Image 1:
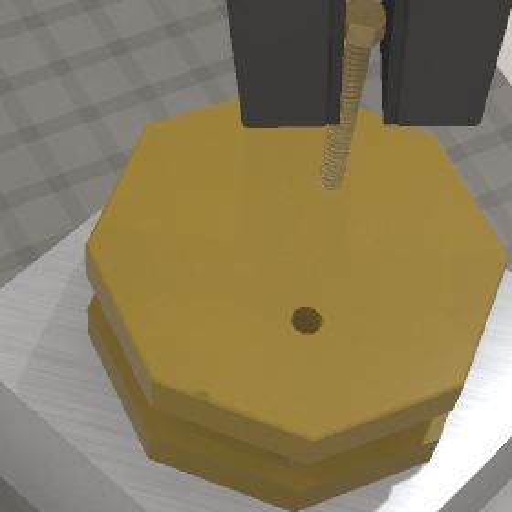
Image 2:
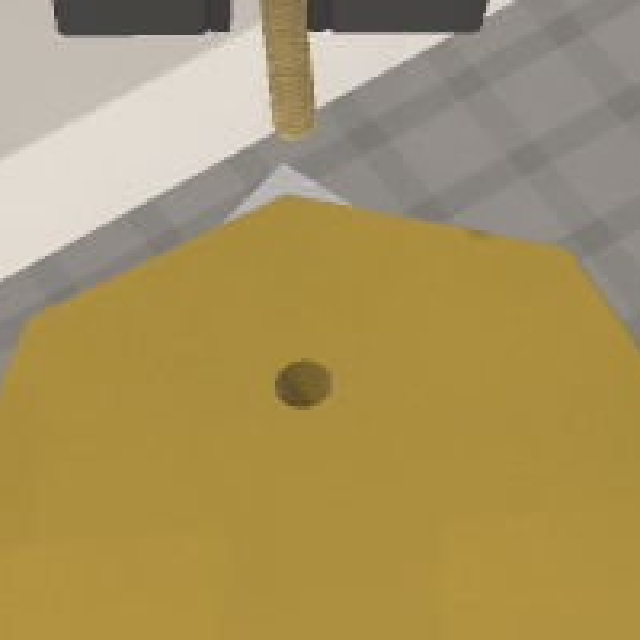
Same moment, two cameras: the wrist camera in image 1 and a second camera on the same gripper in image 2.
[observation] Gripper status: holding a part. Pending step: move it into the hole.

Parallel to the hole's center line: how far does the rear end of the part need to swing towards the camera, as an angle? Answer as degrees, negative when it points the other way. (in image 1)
4
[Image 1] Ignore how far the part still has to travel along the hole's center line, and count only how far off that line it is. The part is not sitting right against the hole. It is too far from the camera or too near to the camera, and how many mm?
Too near to the camera, by 0.7 mm.
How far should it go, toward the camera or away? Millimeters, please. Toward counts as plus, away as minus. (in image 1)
-0.7 mm
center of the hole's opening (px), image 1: (306,320)
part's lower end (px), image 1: (330,183)
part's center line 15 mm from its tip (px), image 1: (350,82)
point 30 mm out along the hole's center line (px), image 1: (340,174)
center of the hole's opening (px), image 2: (303,384)
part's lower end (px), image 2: (294,122)
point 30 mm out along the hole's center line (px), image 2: (277,118)
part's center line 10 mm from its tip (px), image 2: (285,22)
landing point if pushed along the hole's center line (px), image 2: (317,377)
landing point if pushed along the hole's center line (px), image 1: (299,322)
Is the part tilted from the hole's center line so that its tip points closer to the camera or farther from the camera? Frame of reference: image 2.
farther
